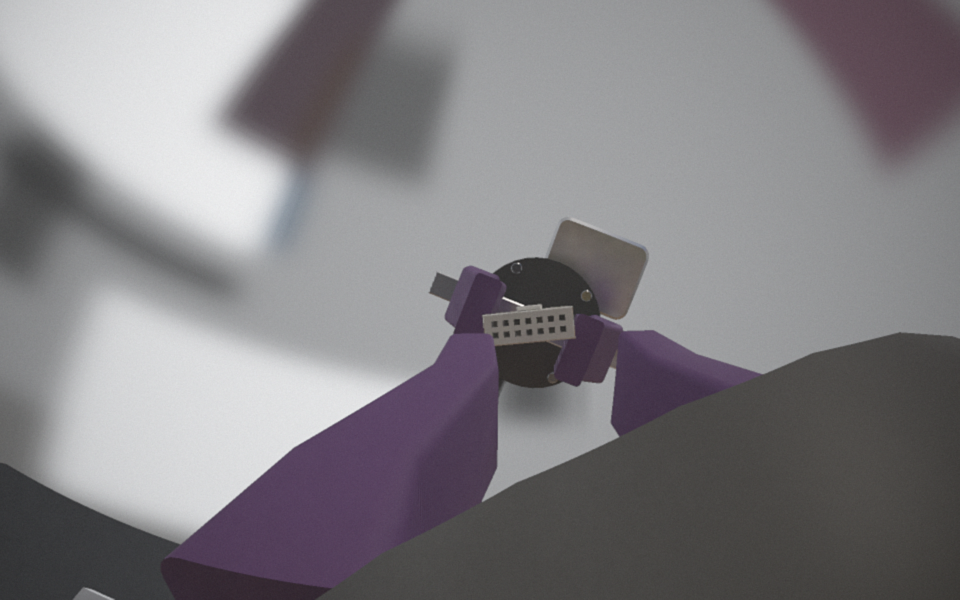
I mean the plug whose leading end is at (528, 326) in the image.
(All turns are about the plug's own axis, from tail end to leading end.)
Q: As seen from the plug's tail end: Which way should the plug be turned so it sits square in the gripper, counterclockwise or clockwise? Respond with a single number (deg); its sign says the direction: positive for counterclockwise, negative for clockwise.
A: +28
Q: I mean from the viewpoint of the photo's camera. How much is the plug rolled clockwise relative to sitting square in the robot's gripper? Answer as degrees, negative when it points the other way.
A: -28
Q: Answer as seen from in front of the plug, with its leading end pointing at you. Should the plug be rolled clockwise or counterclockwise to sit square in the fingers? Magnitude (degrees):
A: Clockwise, 28°
